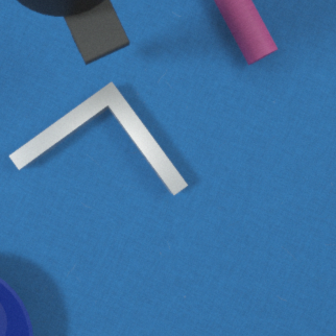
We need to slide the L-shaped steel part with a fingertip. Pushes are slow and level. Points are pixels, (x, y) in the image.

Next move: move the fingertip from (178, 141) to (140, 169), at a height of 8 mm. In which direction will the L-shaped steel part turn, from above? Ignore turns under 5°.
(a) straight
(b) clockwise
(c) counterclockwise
b

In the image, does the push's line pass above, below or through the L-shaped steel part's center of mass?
Below it

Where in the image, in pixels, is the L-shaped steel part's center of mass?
(104, 135)

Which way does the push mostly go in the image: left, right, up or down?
left
